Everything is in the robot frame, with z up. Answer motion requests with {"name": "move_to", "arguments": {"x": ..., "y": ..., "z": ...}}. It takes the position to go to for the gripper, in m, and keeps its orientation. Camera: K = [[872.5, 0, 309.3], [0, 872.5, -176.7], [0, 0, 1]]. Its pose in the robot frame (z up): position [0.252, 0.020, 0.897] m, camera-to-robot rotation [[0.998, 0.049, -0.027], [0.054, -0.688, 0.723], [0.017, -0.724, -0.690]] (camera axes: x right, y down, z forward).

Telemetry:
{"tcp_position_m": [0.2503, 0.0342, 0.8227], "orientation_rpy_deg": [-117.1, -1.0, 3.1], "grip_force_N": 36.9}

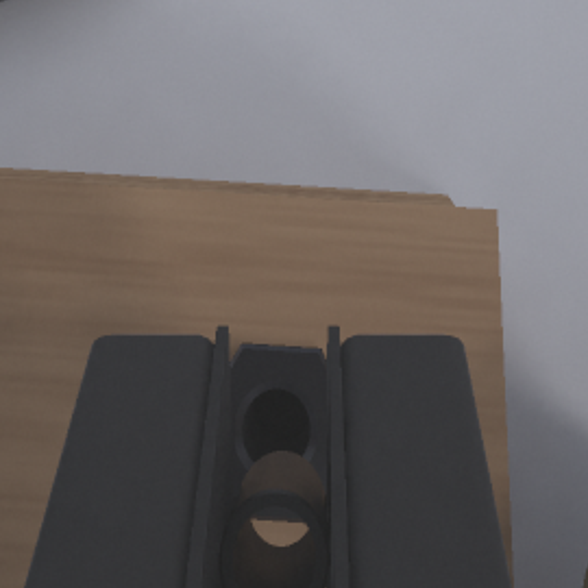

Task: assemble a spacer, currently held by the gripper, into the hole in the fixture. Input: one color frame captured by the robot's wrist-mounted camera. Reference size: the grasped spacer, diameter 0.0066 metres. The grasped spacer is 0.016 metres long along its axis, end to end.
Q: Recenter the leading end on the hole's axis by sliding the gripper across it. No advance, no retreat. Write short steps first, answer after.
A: Now at [0.2503, 0.0342, 0.8227]
Move by [-0.0014, 0.0021, 0.0006]
x: 0.2503 - 0.0014 = 0.2489
y: 0.0342 + 0.0021 = 0.0363
z: 0.8227 + 0.0006 = 0.8233
Final answer: {"name": "move_to", "arguments": {"x": 0.2489, "y": 0.0363, "z": 0.8233}}
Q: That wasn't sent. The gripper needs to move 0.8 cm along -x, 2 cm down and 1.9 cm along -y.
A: {"name": "move_to", "arguments": {"x": 0.2423, "y": 0.0152, "z": 0.8027}}
